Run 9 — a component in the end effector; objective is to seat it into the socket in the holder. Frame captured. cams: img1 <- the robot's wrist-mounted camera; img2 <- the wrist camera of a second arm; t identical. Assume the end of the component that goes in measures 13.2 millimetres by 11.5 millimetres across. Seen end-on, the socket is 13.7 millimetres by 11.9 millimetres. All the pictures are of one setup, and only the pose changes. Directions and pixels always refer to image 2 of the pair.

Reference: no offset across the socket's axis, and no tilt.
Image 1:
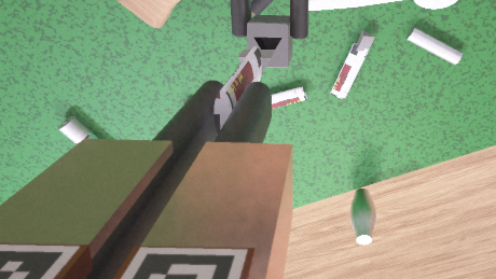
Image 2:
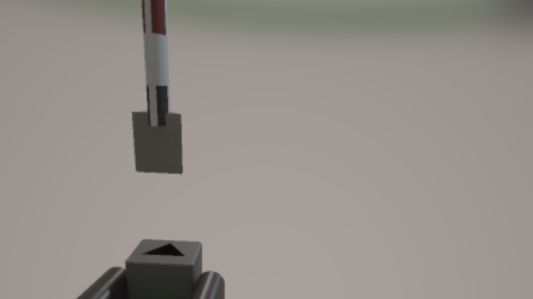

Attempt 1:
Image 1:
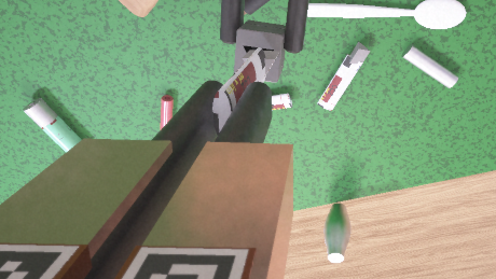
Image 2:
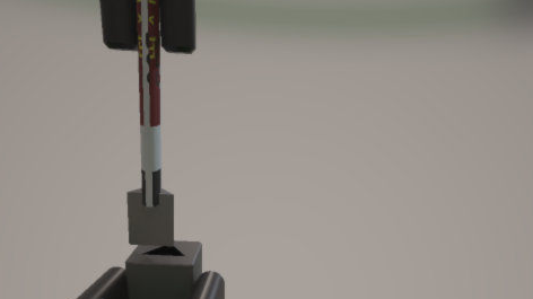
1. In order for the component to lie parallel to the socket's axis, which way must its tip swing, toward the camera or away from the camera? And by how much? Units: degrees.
Toward, 1 degree
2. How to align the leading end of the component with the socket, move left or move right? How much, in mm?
Right, 3.7 mm
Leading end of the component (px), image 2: x=152, y=241
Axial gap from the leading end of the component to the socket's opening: 2.9 mm
